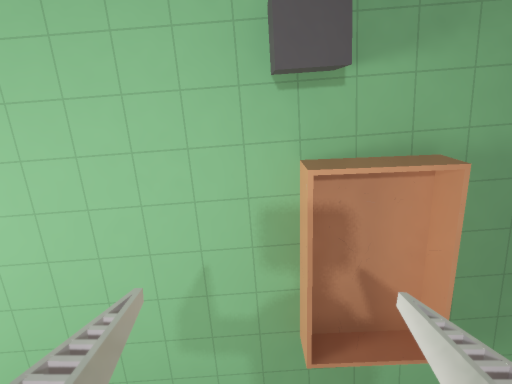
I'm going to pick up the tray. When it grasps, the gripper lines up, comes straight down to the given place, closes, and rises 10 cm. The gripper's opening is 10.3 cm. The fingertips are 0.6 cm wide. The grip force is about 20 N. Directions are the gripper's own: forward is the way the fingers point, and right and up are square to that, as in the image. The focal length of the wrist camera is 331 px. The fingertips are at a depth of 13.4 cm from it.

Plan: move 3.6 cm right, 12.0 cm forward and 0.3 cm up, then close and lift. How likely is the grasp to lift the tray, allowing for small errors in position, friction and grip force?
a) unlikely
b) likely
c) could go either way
c
